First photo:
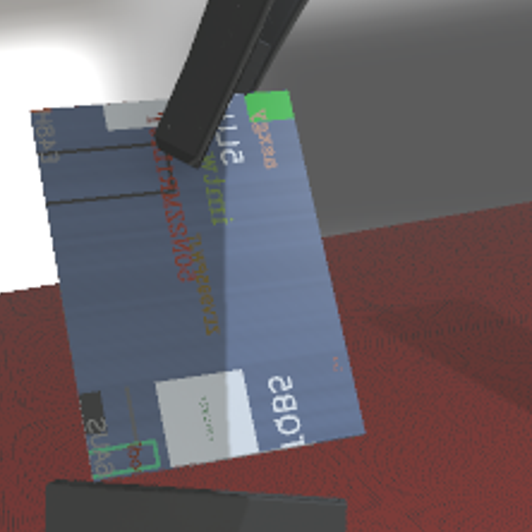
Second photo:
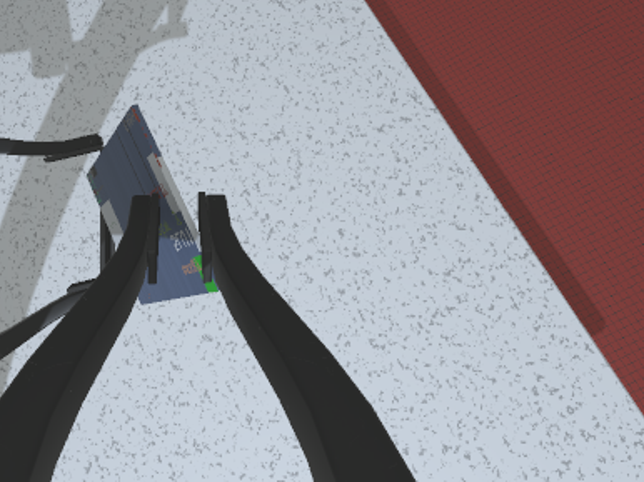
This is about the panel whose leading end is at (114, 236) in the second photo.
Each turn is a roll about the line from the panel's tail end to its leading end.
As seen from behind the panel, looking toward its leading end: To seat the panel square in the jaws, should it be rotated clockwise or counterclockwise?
clockwise
